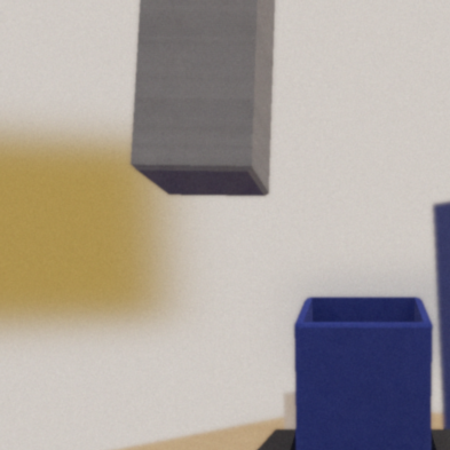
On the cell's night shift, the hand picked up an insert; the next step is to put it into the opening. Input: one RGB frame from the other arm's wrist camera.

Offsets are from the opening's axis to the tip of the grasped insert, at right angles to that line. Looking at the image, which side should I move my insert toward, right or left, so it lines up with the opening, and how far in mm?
Right, 22.4 mm

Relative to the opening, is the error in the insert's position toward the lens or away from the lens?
Away from the lens

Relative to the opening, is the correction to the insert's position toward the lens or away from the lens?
Toward the lens

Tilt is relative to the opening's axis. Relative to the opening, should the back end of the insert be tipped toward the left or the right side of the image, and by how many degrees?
Toward the left side, 3 degrees

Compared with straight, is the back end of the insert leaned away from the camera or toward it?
Away from the camera

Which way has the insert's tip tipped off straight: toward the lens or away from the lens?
Toward the lens, by 16°.

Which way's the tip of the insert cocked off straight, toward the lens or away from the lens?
Toward
